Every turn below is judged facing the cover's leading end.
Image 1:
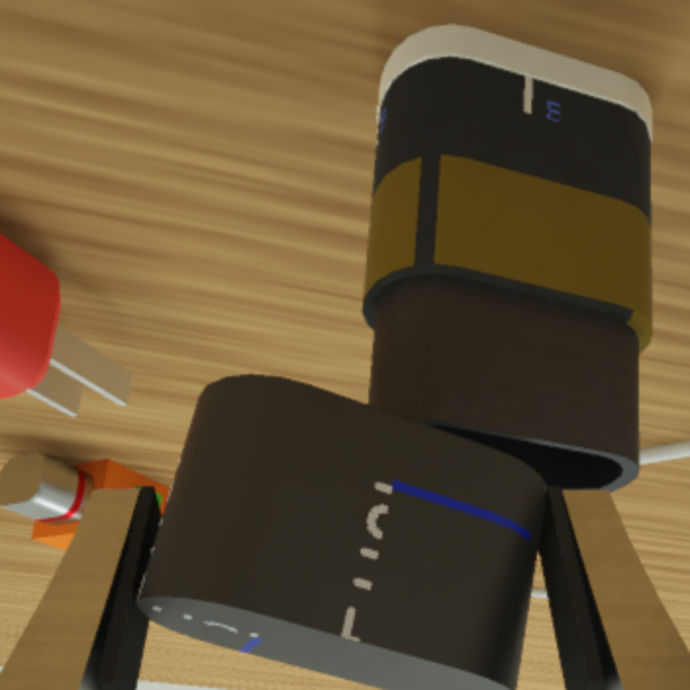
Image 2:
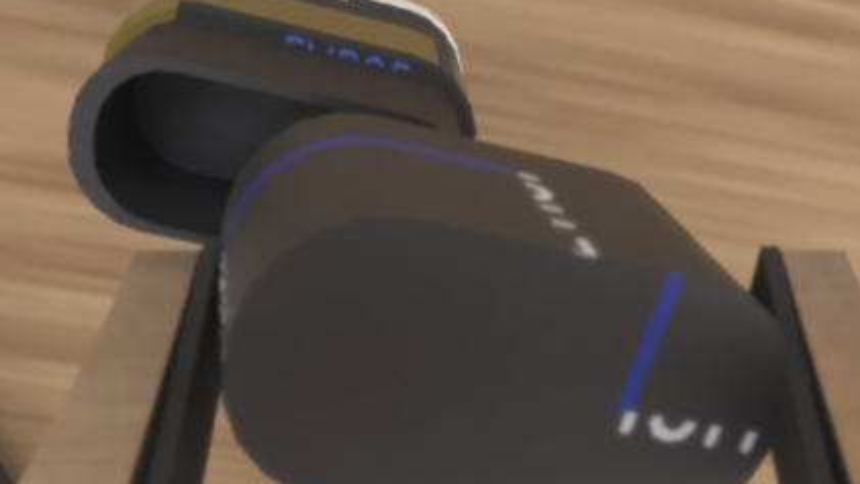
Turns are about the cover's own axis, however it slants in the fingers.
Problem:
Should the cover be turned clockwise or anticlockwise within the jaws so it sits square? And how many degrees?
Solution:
Clockwise, 17 degrees

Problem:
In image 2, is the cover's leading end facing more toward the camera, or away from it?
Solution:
Away
